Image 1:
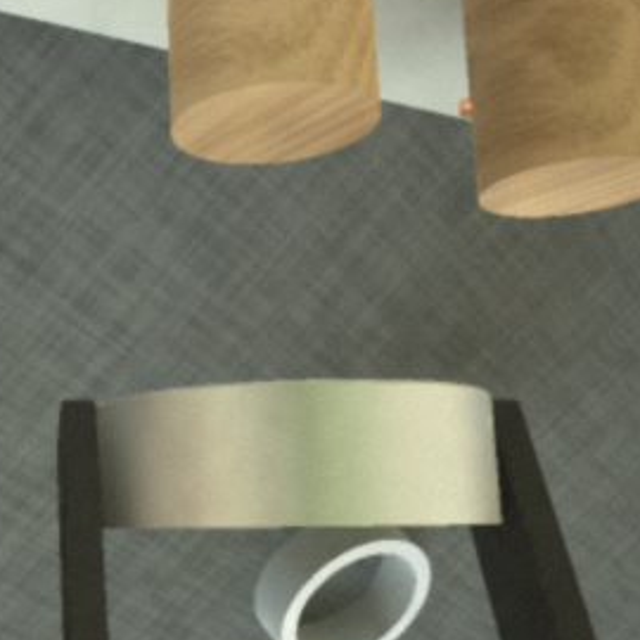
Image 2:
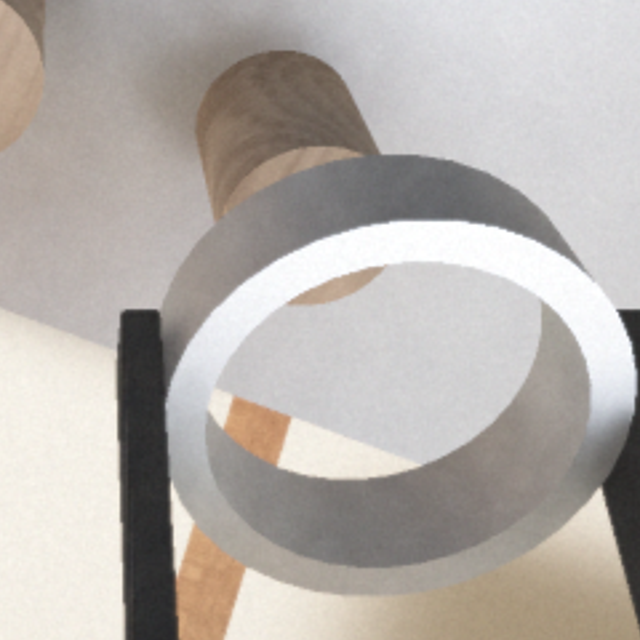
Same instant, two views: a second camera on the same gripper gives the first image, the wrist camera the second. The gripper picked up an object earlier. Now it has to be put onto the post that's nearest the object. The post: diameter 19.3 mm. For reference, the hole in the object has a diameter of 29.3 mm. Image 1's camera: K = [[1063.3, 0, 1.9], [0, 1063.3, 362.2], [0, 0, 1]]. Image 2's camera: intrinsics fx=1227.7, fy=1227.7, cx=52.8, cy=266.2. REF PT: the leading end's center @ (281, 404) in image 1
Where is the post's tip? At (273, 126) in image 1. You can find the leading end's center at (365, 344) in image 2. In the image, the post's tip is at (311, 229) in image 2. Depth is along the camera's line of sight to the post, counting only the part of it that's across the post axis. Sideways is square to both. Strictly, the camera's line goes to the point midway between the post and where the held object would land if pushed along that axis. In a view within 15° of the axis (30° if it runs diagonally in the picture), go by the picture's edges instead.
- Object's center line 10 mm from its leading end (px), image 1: (287, 511)
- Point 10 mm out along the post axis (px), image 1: (278, 227)
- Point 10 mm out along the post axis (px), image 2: (329, 280)
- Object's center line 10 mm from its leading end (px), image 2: (392, 416)
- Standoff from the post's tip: 26 mm
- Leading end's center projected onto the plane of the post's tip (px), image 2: (310, 196)
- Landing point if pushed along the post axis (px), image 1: (268, 142)
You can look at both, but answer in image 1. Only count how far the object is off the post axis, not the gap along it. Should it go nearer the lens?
Yes
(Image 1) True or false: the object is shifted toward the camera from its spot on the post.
False
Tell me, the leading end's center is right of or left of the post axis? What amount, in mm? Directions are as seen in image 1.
Left, 1 mm
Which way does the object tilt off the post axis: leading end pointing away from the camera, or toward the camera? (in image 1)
Toward
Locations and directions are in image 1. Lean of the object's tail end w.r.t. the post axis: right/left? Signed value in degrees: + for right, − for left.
0
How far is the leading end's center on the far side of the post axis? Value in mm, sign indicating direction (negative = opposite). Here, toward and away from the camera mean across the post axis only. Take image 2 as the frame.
-4
